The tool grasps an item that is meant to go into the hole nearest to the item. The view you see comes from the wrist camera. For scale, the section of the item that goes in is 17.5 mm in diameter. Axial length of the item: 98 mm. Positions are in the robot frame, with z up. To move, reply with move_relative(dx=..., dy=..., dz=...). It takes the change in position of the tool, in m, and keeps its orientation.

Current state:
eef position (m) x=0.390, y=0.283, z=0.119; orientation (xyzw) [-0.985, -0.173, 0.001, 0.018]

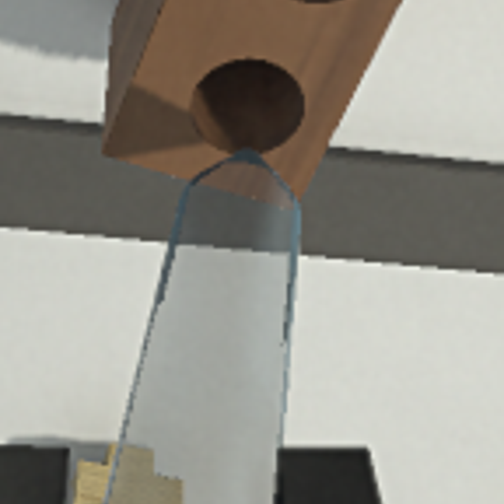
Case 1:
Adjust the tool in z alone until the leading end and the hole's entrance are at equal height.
move_relative(dx=0.000, dy=0.000, dz=-0.007)
